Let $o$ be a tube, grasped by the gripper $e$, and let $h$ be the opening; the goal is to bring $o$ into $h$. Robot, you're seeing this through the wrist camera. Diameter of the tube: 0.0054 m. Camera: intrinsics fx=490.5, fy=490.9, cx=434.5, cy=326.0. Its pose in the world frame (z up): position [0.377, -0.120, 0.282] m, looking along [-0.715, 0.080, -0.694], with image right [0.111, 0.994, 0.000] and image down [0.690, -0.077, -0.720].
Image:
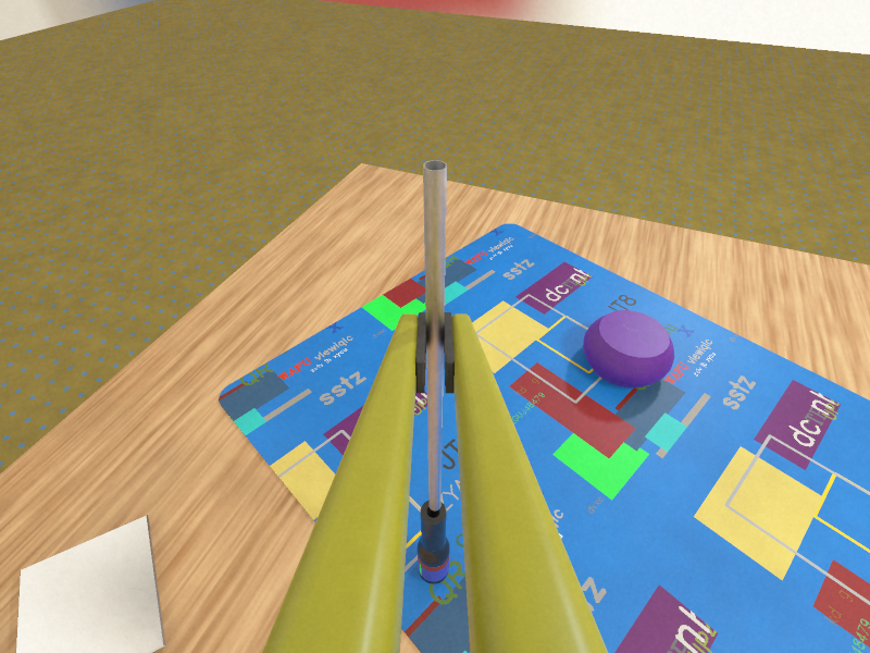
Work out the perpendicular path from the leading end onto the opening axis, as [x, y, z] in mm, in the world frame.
[0.9, -0.8, 0.0]

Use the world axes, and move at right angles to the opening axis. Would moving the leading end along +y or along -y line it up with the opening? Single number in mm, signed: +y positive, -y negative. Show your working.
Move right ≈ -0.7 mm, along [0.11, 0.99, 0.00]
Move to the far side ≈ -1.0 mm, along [-0.99, 0.11, 0.00]
y: -0.7 × 0.99 + -1.0 × 0.11 = -0.8 mm
Final answer: -0.8

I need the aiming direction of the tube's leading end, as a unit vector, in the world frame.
[0.00, 0.00, -1.00]

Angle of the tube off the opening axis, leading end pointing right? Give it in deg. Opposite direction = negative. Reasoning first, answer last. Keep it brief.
Leading end at [434, 505]
50 mm back along its center line: [434, 442]
If it were straight, that would be at [434, 443]
The difference has a component of 0.0 px right
At about 2.65 px/mm, that's 0.0 / 2.65 = 0.0 mm
Its back end leans asin(0.0 / 50) = 0° that way
Final answer: 0

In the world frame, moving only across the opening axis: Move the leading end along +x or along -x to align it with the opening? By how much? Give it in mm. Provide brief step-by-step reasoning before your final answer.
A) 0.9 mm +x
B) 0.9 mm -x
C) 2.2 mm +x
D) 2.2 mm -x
Move right ≈ -0.7 mm, along [0.11, 0.99, 0.00]
Move to the far side ≈ -1.0 mm, along [-0.99, 0.11, 0.00]
x: -0.7 × 0.11 + -1.0 × -0.99 = 0.9 mm
Final answer: A

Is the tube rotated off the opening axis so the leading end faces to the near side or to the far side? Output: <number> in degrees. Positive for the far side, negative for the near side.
0

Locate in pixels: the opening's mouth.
[433, 511]

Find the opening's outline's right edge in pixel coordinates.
[439, 511]

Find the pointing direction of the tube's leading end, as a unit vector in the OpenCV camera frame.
[0.00, 0.72, 0.69]

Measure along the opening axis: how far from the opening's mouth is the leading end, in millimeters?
3.9 mm

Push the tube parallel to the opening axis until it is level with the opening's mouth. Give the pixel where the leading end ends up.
[434, 509]
